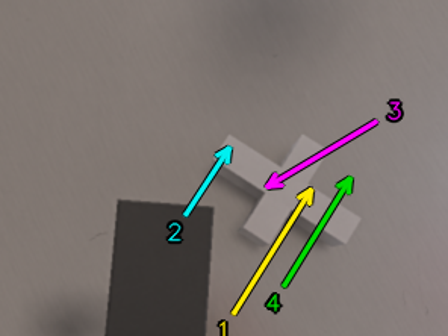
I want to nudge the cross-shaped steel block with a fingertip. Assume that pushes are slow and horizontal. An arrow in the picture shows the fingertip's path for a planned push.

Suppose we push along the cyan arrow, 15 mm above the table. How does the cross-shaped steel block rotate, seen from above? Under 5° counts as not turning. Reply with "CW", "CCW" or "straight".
CW
